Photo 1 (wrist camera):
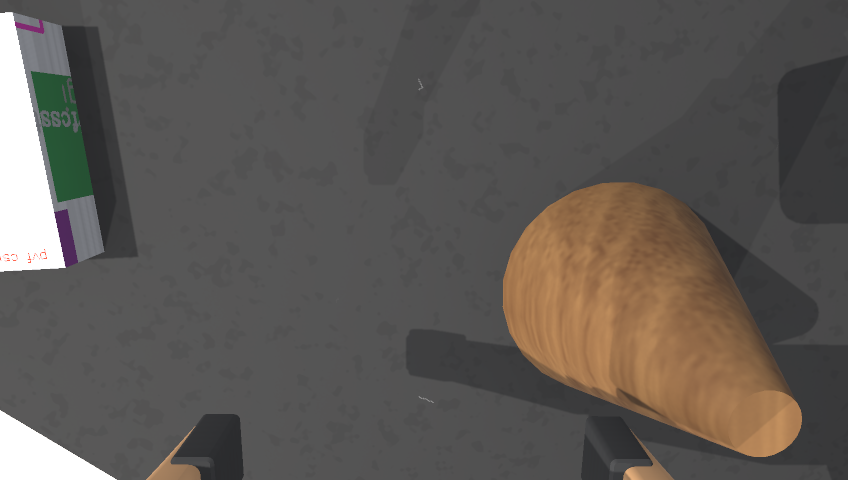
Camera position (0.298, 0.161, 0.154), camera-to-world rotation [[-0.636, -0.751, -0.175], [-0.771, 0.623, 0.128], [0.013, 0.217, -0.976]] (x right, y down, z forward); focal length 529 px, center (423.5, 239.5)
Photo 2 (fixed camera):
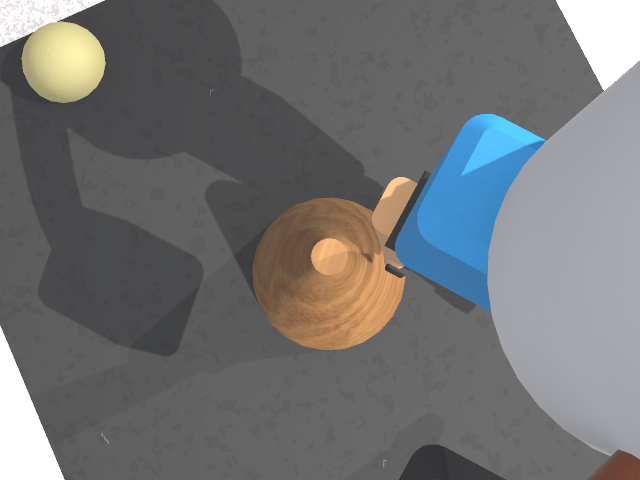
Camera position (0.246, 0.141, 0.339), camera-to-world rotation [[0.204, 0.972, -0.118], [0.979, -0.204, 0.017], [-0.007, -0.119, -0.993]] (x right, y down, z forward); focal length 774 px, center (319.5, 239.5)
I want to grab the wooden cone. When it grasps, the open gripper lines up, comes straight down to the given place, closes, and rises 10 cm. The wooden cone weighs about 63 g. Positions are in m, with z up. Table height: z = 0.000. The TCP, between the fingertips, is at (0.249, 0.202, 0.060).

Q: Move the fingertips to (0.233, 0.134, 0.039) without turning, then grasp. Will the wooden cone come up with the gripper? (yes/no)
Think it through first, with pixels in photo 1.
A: Open fingertips: (539, 267) and (836, 270)
Their height above the table: 0.039 m
Way in: clear.
The fingers overlap it by 0.017 m from their tips.
They meet a corner or a slope.
That's too steep for friction to hold.
Answer: no

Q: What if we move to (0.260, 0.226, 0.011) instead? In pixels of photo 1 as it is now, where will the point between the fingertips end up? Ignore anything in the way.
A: (330, 368)
